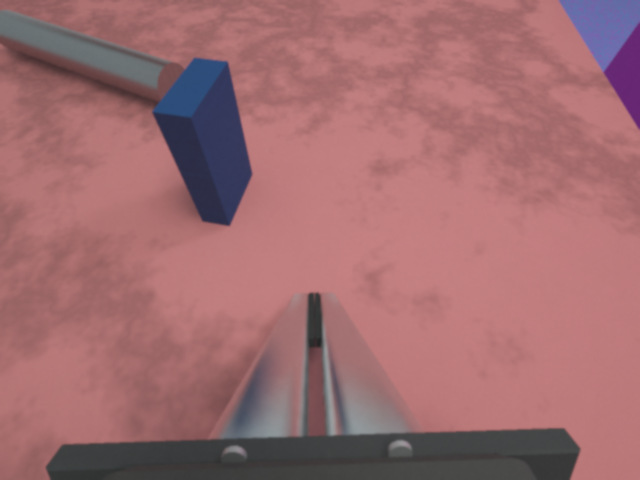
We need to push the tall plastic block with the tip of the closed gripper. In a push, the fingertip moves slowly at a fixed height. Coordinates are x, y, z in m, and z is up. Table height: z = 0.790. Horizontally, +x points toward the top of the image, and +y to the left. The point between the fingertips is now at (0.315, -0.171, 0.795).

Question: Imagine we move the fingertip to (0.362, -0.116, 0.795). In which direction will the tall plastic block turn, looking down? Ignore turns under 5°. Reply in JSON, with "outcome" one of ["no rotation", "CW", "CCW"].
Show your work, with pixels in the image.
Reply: The push goes from (314, 296) to (209, 214).
In the image, it goes mostly left.
The center of mass is at (213, 150). Projected to the push's height, it's at (226, 190).
The push's line passes below the center of mass.
Pushing left, below the center of mass, turns it clockwise.
Answer: {"outcome": "CW"}

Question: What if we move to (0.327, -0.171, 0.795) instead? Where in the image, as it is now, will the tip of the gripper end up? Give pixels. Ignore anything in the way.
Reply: (314, 273)
